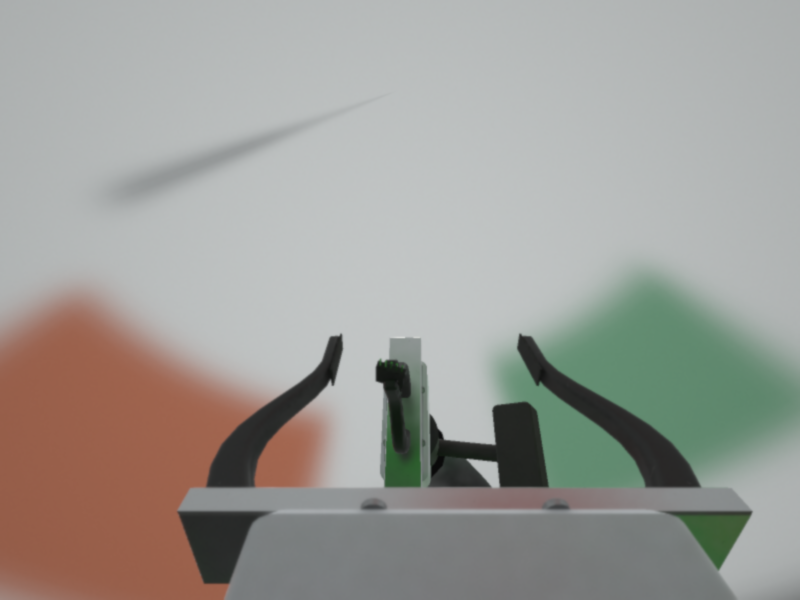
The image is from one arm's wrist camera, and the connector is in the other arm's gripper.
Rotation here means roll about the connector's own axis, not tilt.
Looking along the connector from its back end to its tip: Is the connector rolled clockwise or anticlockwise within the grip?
Anticlockwise
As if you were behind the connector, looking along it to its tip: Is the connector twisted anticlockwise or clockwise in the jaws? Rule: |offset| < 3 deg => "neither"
Anticlockwise
